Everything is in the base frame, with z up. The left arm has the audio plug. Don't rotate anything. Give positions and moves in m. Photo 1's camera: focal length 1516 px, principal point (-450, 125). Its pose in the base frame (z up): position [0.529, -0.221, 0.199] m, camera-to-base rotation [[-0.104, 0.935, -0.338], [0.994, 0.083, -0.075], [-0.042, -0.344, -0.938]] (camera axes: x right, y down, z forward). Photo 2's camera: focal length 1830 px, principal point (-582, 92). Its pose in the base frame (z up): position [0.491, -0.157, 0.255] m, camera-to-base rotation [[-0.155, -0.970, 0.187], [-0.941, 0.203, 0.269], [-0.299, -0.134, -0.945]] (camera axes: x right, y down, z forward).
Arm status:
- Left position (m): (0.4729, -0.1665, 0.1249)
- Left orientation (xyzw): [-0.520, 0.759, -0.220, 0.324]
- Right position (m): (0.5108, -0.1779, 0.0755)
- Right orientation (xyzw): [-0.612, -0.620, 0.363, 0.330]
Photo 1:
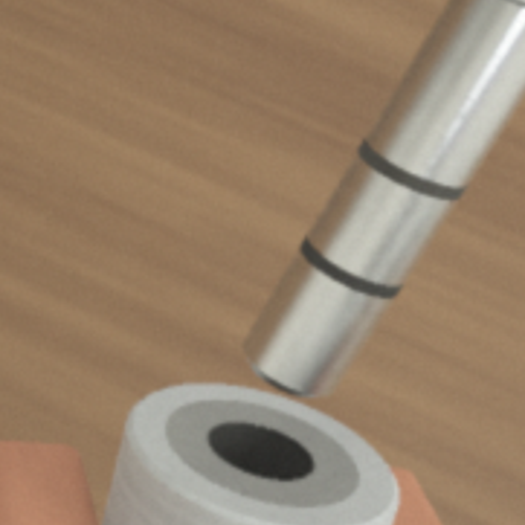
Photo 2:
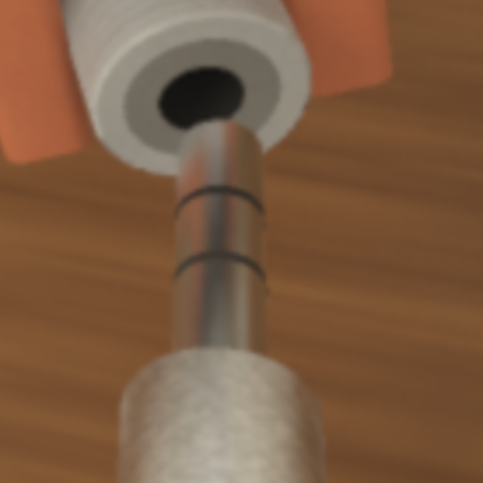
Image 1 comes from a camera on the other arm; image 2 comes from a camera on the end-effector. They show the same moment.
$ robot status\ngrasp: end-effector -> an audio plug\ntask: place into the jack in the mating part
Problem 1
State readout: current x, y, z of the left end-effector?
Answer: (0.4729, -0.1665, 0.1249)
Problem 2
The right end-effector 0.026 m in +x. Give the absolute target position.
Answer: (0.5368, -0.1779, 0.0755)
